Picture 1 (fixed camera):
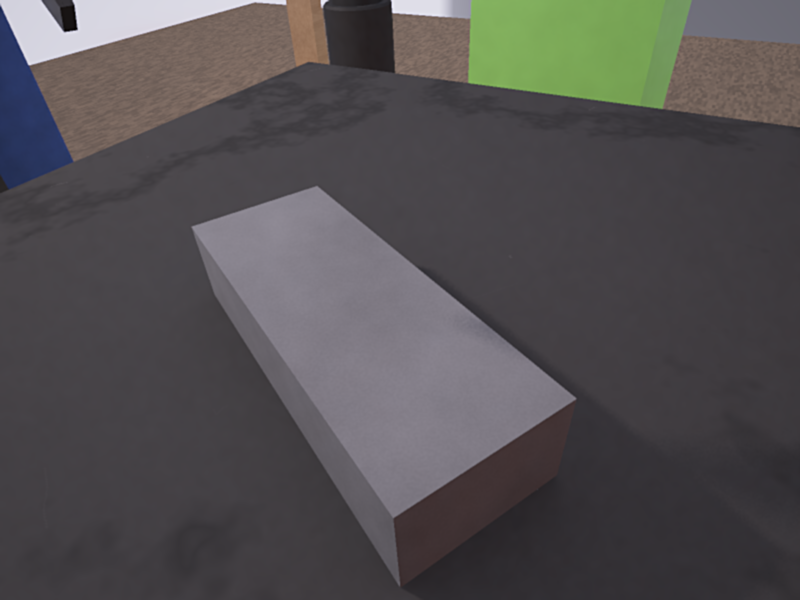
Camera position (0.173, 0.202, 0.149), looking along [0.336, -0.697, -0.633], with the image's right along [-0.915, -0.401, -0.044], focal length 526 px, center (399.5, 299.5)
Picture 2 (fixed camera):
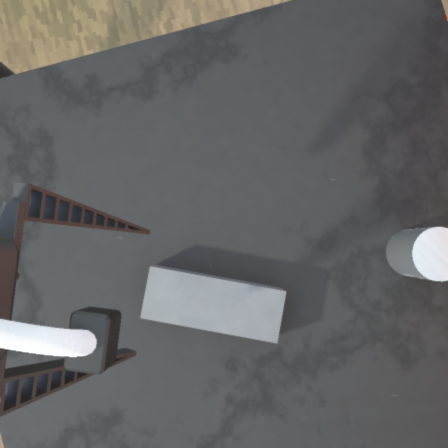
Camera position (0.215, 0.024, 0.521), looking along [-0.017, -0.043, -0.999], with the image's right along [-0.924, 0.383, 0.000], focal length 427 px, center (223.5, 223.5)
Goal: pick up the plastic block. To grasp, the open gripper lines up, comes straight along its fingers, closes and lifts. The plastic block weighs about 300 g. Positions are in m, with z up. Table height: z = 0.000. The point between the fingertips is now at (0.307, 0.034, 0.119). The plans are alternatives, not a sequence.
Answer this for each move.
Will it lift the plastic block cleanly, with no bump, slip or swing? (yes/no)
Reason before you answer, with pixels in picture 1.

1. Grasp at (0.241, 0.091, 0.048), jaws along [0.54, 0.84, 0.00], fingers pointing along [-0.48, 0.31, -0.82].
Open fingertips: (187, 366) and (490, 234)
Their height above the table: 0.048 m
Way in: clear.
Between the pads: nothing. They close 0.008 m short of it.
Answer: no

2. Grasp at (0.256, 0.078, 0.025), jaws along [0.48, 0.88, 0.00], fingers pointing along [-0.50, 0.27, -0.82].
Open fingertips: (201, 382) and (452, 255)
Their height above the table: 0.025 m
Way in: clear.
The fingers overlap it by 0.020 m from their tips.
Width at the pads: 0.060 m
Once gripped, the pads press on it about 5° from head-on.
Weight: about 300 g
Center of mass: (347, 332)
The pads can hold that.
Answer: yes

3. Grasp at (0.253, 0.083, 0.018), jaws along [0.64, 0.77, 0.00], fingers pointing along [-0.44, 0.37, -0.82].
Open fingertips: (197, 388) and (471, 288)
Their height above the table: 0.018 m
Way in: clear.
The fingers overlap it by 0.028 m from their tips.
Width at the pads: 0.062 m
Once gripped, the pads press on it about 5° from head-on.
Weight: about 300 g
Center of mass: (347, 332)
The pads can hold that.
Answer: yes
